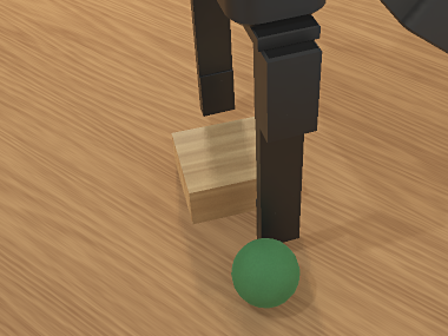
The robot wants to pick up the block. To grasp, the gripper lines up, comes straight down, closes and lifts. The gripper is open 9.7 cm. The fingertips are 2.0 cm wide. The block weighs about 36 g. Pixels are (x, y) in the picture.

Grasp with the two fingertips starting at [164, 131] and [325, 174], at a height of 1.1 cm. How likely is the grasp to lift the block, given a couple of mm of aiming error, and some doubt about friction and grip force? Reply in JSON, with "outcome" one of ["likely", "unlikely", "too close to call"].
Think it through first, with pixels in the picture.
Way in: clear.
The fingers overlap it by 1.4 cm from their tips.
They meet a corner or a slope.
That's too steep for friction to hold.
Answer: {"outcome": "unlikely"}
